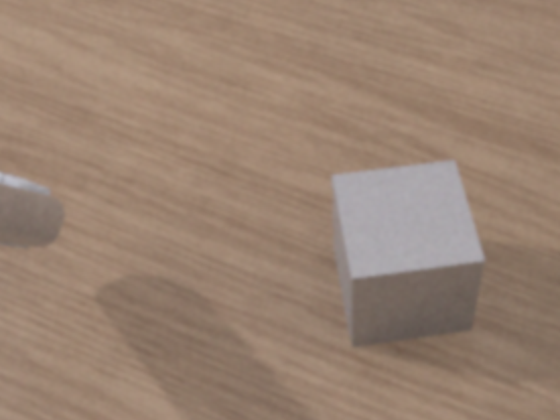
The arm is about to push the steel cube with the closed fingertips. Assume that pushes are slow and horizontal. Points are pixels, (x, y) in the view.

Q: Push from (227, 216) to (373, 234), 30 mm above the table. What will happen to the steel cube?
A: It slides along with almost no turn.

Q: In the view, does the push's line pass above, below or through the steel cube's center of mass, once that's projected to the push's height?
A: Through it
